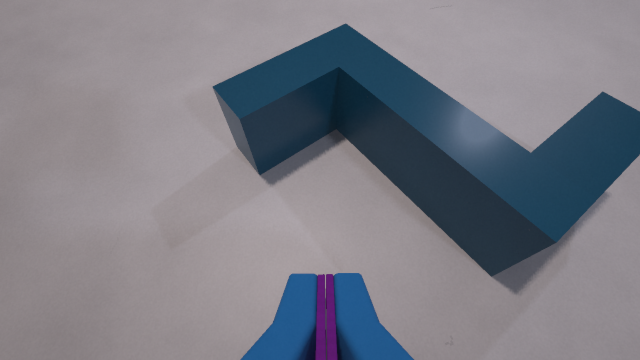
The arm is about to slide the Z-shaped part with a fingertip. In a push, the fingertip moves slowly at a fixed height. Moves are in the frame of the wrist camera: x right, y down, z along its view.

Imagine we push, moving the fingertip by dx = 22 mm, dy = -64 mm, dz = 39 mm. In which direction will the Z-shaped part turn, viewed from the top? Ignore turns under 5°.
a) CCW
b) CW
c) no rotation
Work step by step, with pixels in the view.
The push goes from [325, 292] to [379, 95].
In the view, it goes mostly up.
The center of mass is at [411, 138]. Projected to the push's height, it's at [409, 143].
The push's line passes left of the center of mass.
Pushing up, left of the center of mass, turns it clockwise.
Answer: b

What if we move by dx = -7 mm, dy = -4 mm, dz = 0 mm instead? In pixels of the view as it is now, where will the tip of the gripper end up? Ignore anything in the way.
[298, 276]

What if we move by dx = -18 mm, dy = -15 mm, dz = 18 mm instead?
[270, 227]

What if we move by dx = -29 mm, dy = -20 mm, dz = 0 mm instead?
[218, 218]
